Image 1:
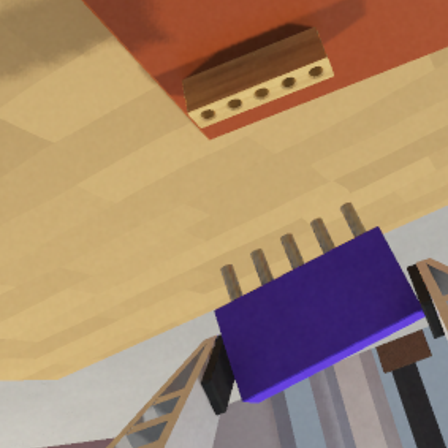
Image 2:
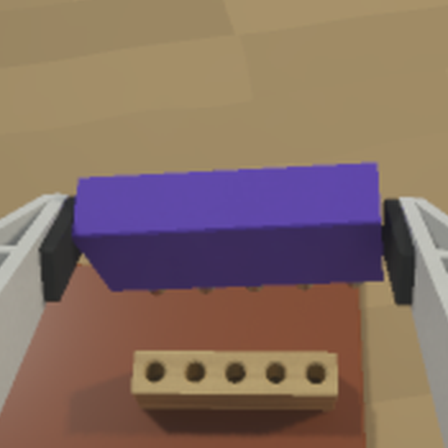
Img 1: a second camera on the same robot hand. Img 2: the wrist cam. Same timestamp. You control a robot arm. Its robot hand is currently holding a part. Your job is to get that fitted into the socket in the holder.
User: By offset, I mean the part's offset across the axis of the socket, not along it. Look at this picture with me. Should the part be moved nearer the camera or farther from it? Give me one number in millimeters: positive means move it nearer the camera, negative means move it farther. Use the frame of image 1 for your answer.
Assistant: +3.6 mm

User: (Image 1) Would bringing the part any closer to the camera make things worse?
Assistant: No

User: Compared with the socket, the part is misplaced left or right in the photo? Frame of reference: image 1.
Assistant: Left

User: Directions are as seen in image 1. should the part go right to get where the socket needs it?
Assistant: yes

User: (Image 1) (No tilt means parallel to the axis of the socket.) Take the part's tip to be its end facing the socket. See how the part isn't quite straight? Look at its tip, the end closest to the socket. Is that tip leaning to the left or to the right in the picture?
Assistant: Left
